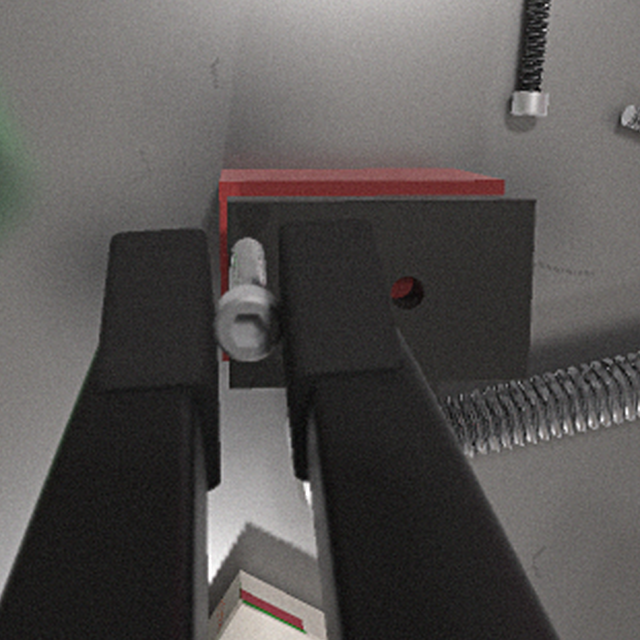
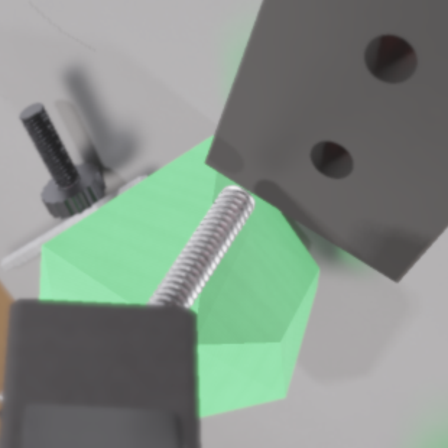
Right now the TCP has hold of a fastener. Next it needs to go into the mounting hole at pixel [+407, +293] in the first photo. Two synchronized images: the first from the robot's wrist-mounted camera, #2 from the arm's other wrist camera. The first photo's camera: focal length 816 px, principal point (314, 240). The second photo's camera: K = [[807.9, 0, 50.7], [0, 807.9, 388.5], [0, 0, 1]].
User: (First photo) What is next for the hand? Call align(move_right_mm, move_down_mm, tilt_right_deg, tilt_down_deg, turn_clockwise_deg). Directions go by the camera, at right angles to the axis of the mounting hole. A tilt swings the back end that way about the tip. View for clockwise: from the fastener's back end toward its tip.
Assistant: align(20.7, 6.1, 1, -5, 0)
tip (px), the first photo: (247, 253)
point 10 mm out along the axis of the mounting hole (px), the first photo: (425, 311)
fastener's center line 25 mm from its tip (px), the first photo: (248, 318)
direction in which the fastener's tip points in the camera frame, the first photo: [-0.08, -0.23, 0.97]
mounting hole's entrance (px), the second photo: (390, 59)
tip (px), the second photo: (238, 198)
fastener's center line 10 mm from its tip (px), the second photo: (194, 266)
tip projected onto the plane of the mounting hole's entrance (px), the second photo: (254, 179)
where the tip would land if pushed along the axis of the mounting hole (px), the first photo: (247, 249)
